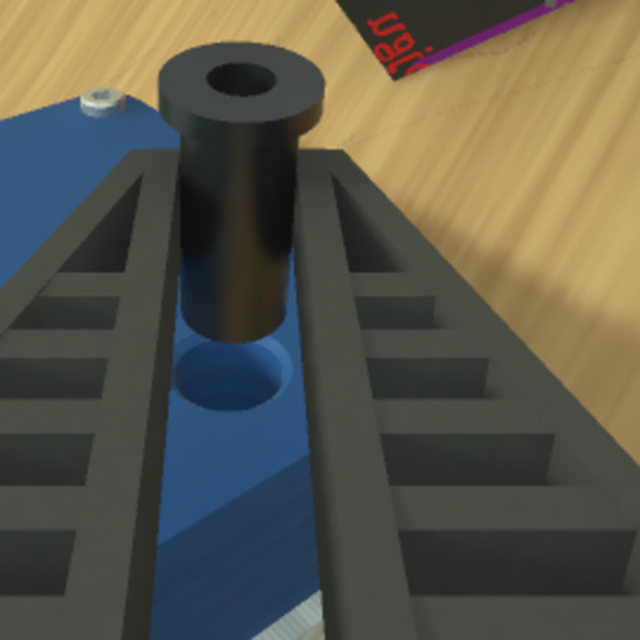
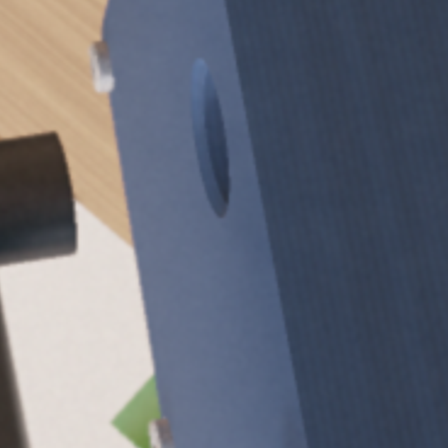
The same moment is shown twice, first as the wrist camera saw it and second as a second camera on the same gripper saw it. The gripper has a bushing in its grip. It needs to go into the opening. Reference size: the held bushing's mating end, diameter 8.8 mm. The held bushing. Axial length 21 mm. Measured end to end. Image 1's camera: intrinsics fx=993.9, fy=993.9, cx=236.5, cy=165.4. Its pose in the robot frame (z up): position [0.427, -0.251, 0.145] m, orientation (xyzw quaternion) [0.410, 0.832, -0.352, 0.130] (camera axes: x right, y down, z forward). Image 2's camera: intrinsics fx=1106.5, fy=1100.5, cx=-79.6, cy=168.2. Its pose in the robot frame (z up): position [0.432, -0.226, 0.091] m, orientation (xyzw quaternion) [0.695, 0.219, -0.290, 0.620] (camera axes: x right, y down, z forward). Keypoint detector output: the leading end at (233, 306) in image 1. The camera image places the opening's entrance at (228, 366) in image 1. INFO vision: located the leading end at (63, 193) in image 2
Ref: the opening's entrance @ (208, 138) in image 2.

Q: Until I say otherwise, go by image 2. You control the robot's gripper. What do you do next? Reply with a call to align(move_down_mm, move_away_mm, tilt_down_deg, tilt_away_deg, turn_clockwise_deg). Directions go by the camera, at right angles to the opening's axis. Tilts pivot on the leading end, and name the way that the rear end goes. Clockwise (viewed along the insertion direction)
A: align(-2.5, 5.3, -1, 5, 0)
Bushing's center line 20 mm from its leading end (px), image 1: (241, 95)
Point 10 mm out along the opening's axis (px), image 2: (73, 157)
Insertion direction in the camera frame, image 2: [0.99, -0.14, -0.07]
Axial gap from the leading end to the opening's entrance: 11.4 mm
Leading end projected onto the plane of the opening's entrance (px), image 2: (228, 170)
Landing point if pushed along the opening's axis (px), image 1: (233, 410)

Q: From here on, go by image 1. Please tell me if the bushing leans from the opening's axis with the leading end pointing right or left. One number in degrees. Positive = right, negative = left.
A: -1.6
